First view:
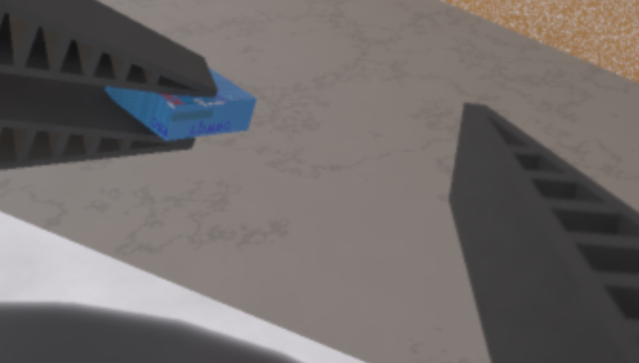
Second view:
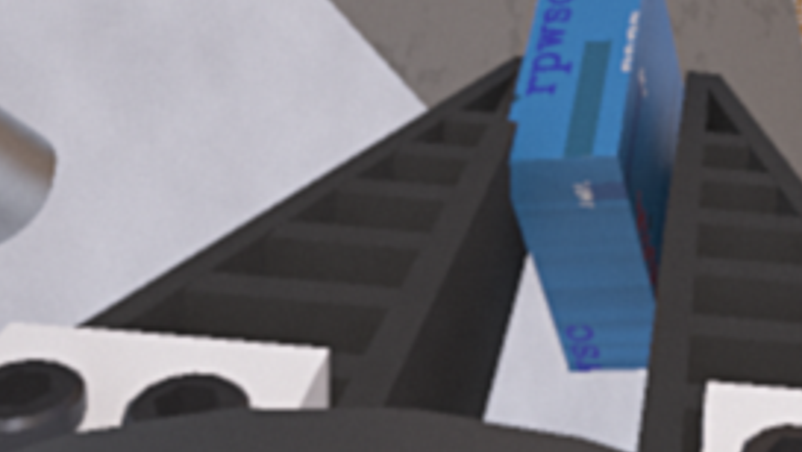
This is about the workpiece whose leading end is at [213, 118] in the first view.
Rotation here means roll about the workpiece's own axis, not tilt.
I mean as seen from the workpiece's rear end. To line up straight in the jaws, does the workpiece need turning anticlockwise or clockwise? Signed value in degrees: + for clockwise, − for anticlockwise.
-0.3

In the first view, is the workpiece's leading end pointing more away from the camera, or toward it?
toward
